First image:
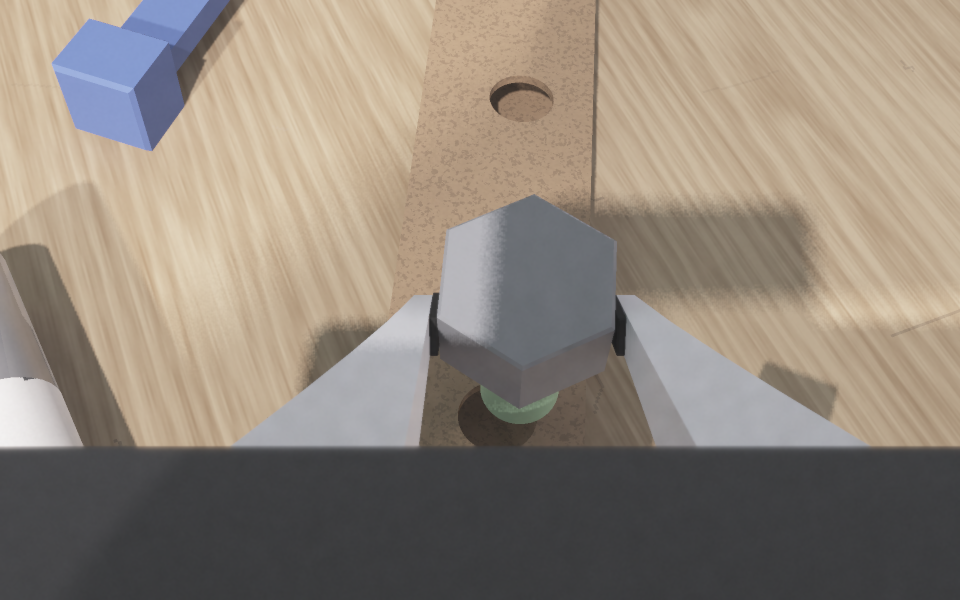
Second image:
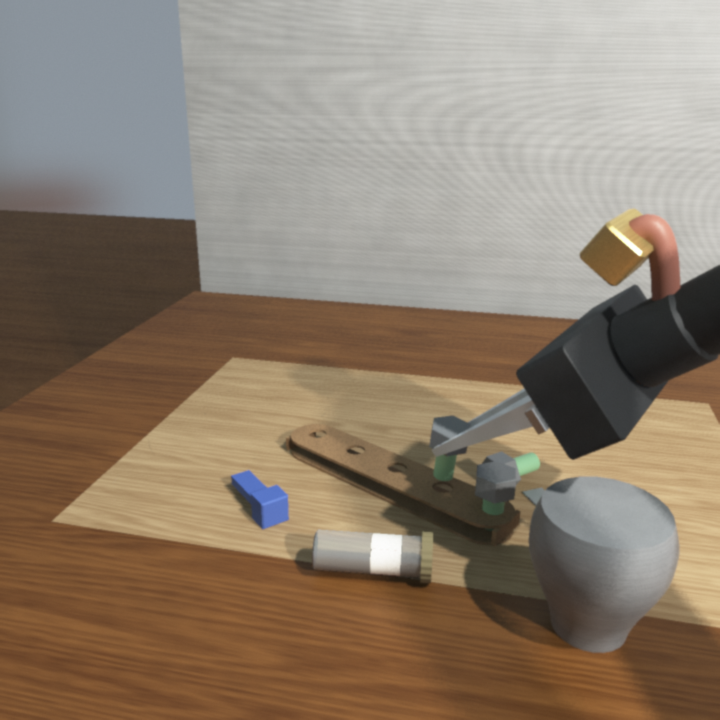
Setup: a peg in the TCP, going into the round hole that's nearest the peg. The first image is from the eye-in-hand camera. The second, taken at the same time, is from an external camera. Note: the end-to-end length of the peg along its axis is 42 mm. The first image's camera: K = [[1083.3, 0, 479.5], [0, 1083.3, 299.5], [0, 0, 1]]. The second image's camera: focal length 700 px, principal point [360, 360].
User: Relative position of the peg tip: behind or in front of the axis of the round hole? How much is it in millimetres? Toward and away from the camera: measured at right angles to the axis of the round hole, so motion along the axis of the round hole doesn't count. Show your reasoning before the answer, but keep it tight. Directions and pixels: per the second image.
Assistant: The second image: lower end at [443, 474], round hole at [442, 487]
The first image: lower end at [519, 387], round hole at [497, 416]
Let g be the gap along the axis, d the offset away from the second image's camera, and s the offset to the right in the second image
s ≈ -0.1 mm
In the second image it looks 8.5 mm out along the axis: 0.85 g + 0.53 d = 8.5
In the first image it looks 3.3 mm across the axis (right is positive): 0.82 d + 0.58 s = 3.3
Solving: g = 7.4 mm, d = 4.1 mm
So: 4.1 mm behind

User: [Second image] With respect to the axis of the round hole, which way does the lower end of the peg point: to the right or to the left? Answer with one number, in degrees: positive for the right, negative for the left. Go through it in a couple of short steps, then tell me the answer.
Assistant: Lower end at [443, 474]
30 mm back along its center line: [449, 440]
If it were straight, that would be at [445, 437]
The difference has a component of 3.8 px to the right
At about 1.46 px/mm, that's 3.8 / 1.46 = 2.6 mm
Its top leans asin(2.6 / 30) = 5° that way, so its lower end points to the left
So: -5

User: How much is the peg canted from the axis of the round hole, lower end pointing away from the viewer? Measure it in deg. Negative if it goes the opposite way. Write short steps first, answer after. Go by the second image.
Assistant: If it were straight, the peg would be seen about 59° from end-on
It's seen about 54° from end-on
Its top leans 59 - 54 = 5° toward the viewer, so its lower end points away from the viewer
So: 5
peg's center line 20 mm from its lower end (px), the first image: [523, 339]
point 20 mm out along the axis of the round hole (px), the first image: [504, 360]
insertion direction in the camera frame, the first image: [-0.05, 0.56, 0.82]
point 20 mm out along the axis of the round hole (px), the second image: [444, 462]
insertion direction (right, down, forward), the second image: [-0.01, 0.93, 0.37]
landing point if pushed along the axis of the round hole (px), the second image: [442, 484]
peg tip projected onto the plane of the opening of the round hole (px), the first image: [516, 407]
